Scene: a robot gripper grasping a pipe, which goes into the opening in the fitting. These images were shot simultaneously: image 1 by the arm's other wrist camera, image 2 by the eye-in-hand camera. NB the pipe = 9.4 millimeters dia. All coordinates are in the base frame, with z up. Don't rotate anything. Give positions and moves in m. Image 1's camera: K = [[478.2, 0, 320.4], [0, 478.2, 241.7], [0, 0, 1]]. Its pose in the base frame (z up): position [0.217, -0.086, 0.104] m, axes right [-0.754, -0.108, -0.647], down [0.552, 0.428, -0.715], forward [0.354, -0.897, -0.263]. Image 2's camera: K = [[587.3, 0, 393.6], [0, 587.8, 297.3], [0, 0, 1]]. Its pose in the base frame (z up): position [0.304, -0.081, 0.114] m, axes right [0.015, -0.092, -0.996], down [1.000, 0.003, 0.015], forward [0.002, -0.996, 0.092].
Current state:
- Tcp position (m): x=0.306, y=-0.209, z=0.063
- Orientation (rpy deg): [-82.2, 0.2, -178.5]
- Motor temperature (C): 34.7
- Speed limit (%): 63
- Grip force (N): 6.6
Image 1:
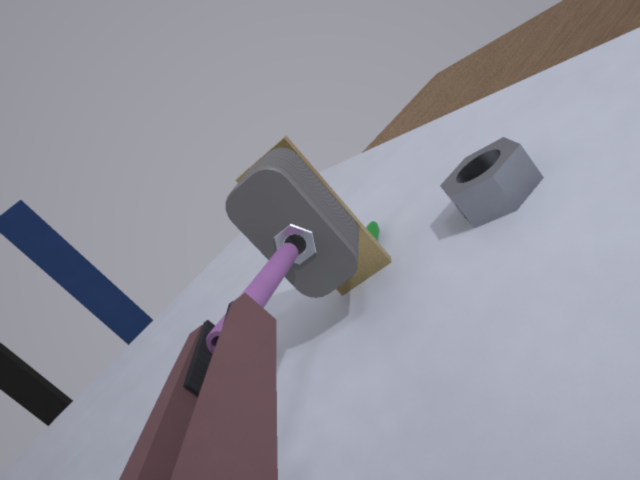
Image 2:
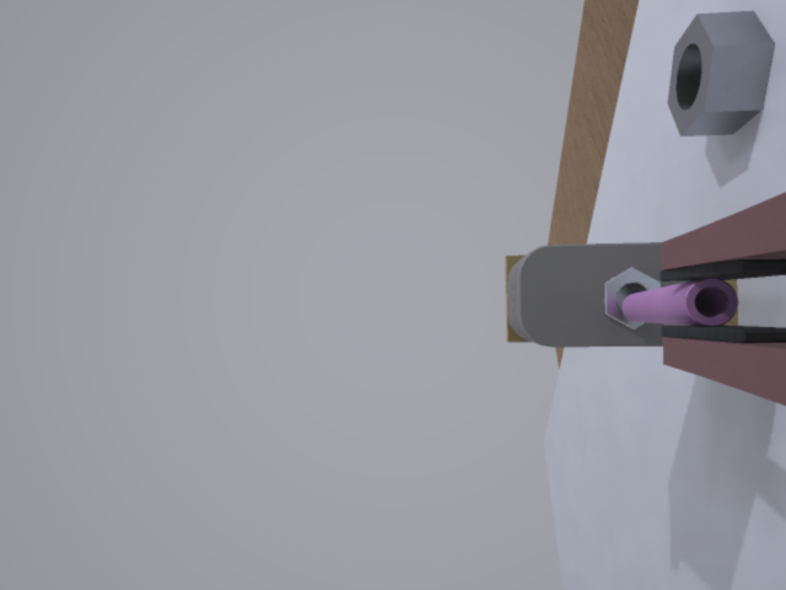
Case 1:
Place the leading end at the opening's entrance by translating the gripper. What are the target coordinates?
x=0.303, y=-0.213, z=0.063
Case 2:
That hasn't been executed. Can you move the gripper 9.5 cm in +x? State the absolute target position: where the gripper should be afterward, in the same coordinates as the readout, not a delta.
x=0.401, y=-0.209, z=0.063
